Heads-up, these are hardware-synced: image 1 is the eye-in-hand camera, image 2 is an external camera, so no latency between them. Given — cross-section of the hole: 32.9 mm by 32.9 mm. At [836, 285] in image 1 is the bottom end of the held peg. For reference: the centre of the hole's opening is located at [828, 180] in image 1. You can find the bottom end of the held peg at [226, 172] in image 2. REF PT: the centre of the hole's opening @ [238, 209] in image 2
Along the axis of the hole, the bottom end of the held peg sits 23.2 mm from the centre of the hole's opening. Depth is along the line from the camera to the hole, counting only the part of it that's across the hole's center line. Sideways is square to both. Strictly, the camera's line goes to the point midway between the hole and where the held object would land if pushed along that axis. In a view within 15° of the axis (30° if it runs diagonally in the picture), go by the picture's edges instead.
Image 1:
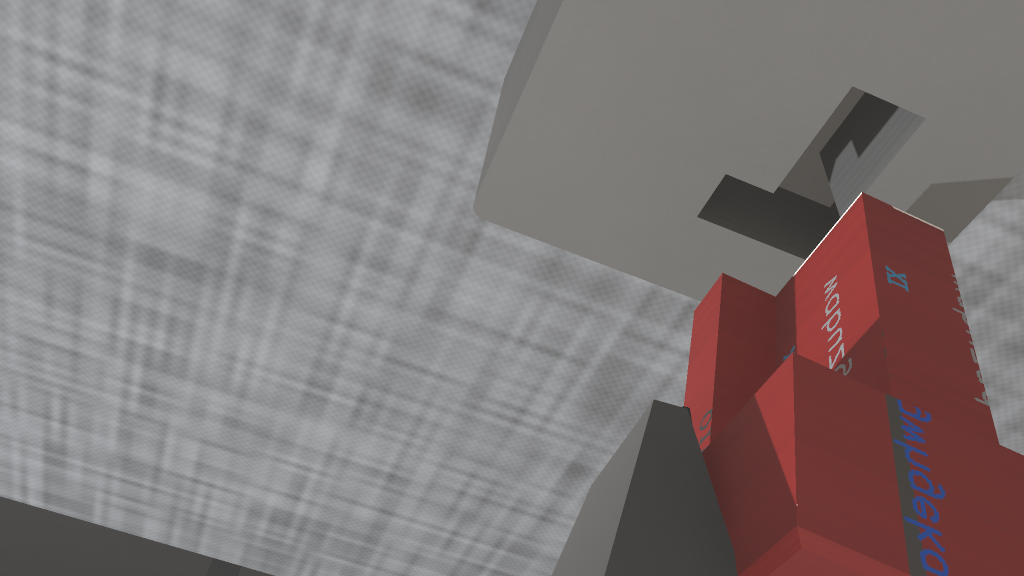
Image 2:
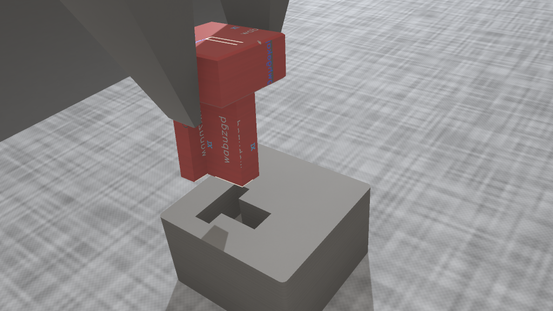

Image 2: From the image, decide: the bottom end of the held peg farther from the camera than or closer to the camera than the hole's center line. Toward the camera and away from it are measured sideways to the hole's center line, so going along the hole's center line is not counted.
Farther

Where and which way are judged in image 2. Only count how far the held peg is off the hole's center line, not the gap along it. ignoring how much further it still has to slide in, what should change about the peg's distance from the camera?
make it closer

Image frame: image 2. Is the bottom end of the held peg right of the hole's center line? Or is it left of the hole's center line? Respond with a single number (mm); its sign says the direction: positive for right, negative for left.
-3.2

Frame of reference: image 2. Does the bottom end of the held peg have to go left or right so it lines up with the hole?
Right

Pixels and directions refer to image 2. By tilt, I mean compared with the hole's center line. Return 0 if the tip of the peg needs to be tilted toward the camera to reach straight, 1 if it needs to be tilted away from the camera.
1

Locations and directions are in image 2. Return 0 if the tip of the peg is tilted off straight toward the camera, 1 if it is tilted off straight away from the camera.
0

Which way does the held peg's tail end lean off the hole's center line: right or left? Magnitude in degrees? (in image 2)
Right, 4°

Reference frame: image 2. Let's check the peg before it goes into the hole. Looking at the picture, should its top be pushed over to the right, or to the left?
Left

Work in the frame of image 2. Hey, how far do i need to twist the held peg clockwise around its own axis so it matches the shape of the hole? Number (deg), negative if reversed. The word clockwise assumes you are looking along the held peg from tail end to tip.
1

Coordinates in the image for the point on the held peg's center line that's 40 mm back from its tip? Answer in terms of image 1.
[854, 492]

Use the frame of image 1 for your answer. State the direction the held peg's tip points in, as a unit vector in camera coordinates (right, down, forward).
[0.23, -0.62, 0.75]

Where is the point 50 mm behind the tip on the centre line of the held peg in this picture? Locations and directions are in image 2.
[217, 78]

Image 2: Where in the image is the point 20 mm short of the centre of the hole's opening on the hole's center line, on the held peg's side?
[234, 180]

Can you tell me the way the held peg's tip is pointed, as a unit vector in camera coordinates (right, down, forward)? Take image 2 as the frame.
[0.03, 0.88, 0.47]

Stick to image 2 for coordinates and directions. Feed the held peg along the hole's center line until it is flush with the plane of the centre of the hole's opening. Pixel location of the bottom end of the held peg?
[232, 206]

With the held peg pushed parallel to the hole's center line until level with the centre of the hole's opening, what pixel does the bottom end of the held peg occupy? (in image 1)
[812, 200]
